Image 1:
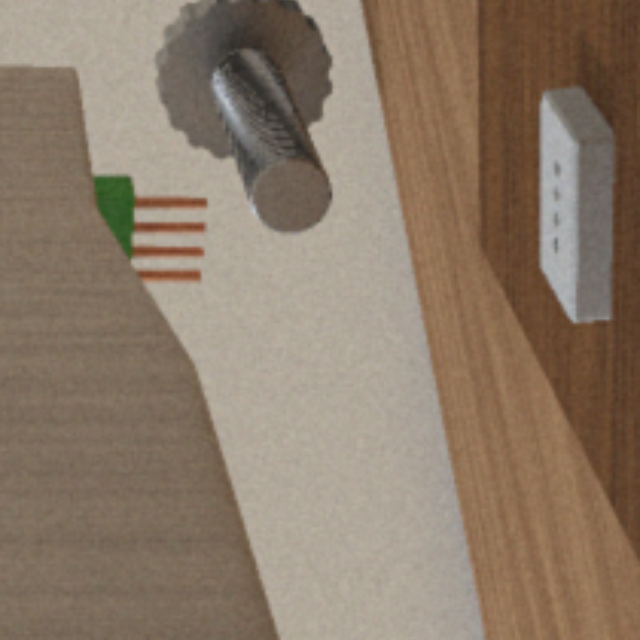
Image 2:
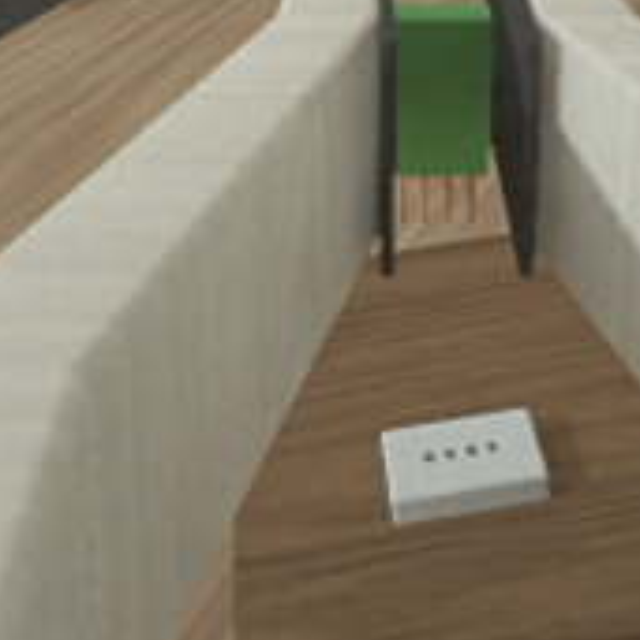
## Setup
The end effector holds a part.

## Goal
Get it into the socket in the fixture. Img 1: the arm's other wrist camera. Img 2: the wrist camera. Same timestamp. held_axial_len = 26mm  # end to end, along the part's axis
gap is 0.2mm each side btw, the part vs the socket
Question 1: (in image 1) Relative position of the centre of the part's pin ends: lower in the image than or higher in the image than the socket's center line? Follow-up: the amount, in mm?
0.1 mm higher
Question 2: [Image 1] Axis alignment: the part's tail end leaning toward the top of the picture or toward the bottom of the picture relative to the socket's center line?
up
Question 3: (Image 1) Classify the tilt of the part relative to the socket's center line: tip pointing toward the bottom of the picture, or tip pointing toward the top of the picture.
down
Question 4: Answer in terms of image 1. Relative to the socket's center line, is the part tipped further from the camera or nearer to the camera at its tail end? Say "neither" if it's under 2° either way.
nearer
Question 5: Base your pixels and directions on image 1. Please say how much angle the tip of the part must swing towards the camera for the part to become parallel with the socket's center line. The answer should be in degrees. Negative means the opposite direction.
3.2
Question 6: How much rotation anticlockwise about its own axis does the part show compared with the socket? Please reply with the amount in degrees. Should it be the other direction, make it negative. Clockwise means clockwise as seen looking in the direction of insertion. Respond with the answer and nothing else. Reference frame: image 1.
-5.0
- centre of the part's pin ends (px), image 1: (203, 239)
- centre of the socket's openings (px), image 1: (556, 206)
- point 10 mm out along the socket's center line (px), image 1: (441, 217)
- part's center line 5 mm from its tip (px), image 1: (147, 239)
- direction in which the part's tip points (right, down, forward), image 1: [1.00, 0.00, 0.00]
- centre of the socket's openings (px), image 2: (462, 451)
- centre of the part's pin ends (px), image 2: (435, 221)
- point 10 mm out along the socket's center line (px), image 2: (453, 379)
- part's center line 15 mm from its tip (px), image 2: (437, 100)
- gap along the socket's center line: 30.9 mm
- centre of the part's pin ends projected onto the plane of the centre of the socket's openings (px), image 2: (461, 449)
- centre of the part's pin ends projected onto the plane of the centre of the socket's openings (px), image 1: (555, 205)
